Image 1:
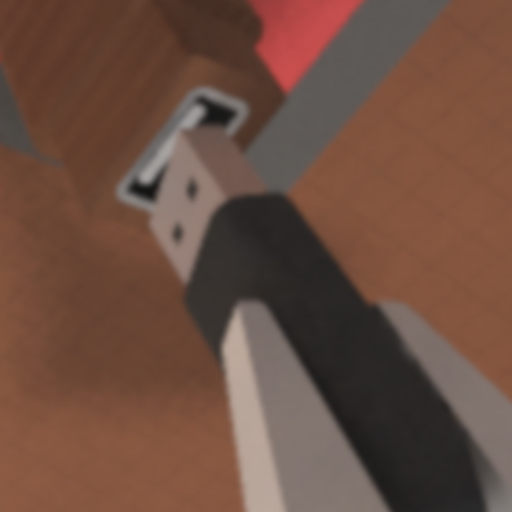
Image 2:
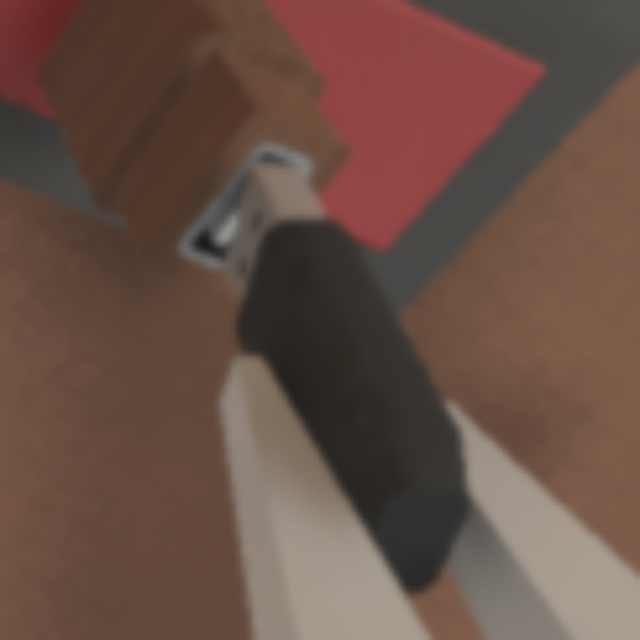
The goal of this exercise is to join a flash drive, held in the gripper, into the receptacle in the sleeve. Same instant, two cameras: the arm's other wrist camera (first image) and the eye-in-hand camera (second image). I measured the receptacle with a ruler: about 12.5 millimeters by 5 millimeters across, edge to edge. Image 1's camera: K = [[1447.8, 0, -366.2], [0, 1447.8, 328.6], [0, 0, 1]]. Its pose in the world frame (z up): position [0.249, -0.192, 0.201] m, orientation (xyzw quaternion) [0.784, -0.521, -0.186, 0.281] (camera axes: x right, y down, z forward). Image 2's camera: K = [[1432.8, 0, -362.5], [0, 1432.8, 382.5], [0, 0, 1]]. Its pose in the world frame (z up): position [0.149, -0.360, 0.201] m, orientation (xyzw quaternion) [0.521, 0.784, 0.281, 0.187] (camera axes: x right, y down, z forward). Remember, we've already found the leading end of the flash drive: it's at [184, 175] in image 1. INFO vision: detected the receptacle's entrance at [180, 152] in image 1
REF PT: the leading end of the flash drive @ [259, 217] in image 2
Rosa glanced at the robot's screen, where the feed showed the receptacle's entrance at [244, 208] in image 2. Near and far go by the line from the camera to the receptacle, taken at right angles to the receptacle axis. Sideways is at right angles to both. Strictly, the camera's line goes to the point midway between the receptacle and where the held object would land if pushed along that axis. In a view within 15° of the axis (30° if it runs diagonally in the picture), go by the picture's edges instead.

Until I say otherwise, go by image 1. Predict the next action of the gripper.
Tilt the flash drive's tail end 4 degrees to the left and 6 degrees toward the viewer, pivoting on its tip. Roll it 23 degrees clockwise, as seen from its tail end. Move the flash drive 0.8 mm to the right. Then guide it straight in.
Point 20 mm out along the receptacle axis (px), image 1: [245, 272]
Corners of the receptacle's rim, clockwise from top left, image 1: [198, 93], [240, 110], [164, 207], [123, 192]
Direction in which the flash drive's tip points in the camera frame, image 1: [-0.11, -0.67, 0.74]
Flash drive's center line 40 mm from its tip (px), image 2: [381, 476]
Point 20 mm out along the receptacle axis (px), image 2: [316, 327]
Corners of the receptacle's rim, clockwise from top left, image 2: [263, 150], [304, 167], [225, 262], [186, 247]
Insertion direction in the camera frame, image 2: [0.00, -0.64, 0.77]
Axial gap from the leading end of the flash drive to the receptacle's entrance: 3.0 mm
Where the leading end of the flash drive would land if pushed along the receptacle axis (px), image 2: [249, 201]
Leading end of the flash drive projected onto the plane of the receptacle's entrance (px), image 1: [175, 159]

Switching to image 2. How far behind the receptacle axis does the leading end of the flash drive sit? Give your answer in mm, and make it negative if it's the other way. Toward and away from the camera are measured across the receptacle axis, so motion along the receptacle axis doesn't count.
-0.4

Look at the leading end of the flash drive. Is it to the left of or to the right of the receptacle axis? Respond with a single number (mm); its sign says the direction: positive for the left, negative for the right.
-0.8

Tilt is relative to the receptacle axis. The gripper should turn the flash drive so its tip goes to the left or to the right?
So the tip goes to the left.
